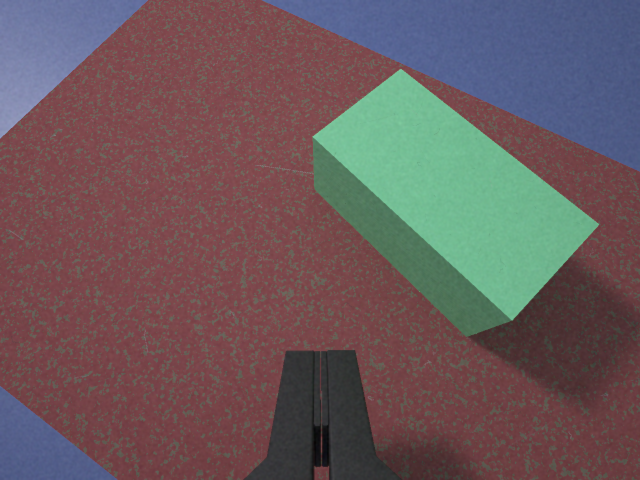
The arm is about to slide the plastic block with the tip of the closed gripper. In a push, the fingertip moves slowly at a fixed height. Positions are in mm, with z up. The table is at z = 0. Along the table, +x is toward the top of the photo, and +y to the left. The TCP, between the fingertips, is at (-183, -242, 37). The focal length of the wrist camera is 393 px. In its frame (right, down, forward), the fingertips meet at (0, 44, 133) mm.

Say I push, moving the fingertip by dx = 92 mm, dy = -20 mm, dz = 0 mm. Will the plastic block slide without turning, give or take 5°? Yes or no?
No

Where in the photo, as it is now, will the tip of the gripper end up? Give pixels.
(367, 140)

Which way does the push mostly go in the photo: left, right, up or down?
up

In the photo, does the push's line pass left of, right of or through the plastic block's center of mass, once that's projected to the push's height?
Left of it

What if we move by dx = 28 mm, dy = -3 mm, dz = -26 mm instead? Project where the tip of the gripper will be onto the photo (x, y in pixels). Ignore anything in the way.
(327, 302)

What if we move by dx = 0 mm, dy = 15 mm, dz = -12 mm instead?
(280, 372)
